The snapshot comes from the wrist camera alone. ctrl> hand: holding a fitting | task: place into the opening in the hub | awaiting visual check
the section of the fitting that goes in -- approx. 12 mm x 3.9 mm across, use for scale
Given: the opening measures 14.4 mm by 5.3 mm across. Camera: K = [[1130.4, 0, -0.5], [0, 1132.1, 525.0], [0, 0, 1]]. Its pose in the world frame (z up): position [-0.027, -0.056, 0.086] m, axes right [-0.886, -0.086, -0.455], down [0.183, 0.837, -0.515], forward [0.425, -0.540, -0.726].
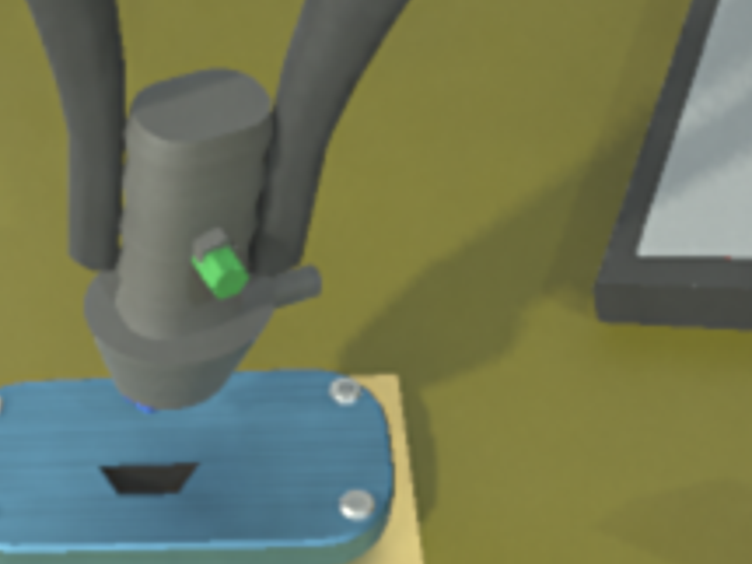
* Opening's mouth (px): [148, 479]
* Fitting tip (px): [168, 395]
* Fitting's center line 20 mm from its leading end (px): [180, 285]
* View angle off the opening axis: 36°
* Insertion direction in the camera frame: [0.17, 0.55, 0.82]
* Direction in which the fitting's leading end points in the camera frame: [0.05, 0.57, 0.82]
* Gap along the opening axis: 9.1 mm
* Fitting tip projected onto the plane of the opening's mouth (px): [171, 437]
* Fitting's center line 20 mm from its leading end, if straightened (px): [160, 289]

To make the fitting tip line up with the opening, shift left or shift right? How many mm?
3.7 mm left

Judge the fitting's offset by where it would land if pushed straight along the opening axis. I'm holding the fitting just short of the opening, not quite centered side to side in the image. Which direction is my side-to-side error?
Rightward.

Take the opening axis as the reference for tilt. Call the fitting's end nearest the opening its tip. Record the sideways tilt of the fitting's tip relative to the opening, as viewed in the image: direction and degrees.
Left, 7°

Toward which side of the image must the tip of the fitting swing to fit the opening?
Right

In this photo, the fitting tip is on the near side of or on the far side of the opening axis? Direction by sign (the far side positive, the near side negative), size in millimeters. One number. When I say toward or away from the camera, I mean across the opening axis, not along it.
6.9

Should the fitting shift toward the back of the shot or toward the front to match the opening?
Toward the front

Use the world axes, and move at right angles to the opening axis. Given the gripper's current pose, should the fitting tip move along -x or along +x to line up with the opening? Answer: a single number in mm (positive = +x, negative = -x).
3.0

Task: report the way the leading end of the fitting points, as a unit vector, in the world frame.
[0.41, 0.03, -0.91]

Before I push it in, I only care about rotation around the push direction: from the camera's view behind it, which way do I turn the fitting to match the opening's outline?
Clockwise

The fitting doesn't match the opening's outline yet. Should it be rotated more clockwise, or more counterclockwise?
It should be rotated more clockwise.

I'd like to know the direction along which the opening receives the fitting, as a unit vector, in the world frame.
[0.30, 0.00, -0.95]
